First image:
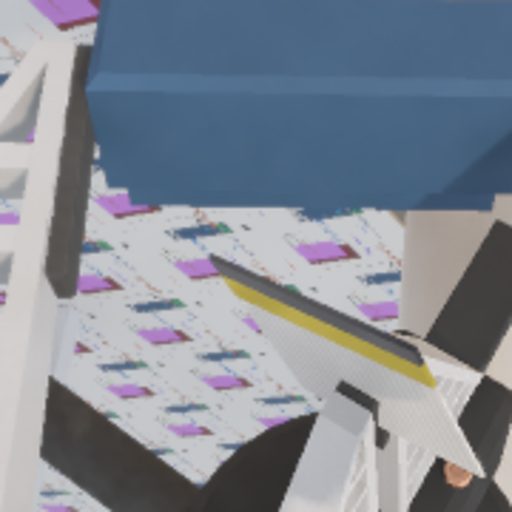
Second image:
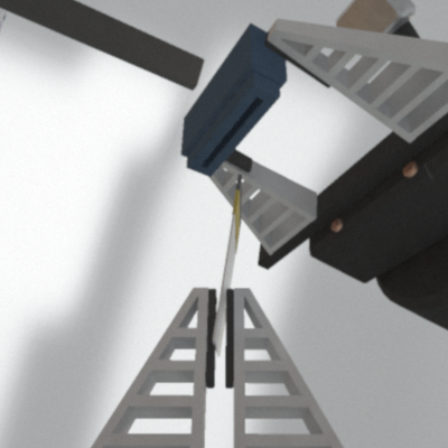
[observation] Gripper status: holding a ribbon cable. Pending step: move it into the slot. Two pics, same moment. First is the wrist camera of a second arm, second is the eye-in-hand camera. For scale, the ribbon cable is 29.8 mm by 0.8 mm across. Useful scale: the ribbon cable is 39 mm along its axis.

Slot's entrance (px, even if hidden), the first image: (312, 175)
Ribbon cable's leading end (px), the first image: (307, 300)
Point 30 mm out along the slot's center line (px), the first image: (313, 306)
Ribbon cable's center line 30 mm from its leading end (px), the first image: (373, 403)
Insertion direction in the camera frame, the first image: [0.02, -0.67, -0.74]
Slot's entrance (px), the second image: (229, 135)
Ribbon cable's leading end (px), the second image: (240, 200)
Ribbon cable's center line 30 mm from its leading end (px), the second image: (222, 313)
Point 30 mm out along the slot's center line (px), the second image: (228, 221)
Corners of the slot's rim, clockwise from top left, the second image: (257, 97), (263, 100), (206, 168), (200, 166)
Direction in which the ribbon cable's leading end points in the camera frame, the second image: [0.14, -0.94, 0.32]
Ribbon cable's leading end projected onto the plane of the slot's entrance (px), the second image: (239, 138)
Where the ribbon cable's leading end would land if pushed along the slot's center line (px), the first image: (305, 199)
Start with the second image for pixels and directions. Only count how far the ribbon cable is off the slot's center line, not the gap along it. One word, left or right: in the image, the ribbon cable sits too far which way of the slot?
right
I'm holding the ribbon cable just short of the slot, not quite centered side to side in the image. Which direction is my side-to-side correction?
Leftward.
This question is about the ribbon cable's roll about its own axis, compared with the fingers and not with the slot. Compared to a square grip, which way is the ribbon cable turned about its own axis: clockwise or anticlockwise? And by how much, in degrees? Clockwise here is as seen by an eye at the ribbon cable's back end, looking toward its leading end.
Anticlockwise, 1°
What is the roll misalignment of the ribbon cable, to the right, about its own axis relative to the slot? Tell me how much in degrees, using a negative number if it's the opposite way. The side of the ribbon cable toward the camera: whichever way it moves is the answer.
-31
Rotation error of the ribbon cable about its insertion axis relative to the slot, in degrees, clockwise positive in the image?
-31
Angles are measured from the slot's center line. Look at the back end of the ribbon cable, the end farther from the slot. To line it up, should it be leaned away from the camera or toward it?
Toward it
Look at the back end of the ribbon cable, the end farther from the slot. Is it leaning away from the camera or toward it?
Away
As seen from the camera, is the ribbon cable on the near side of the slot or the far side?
far
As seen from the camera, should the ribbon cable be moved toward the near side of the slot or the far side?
near
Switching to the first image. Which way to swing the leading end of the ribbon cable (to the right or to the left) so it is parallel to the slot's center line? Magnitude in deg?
Right, 17°
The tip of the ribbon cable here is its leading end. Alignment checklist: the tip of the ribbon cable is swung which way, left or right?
left
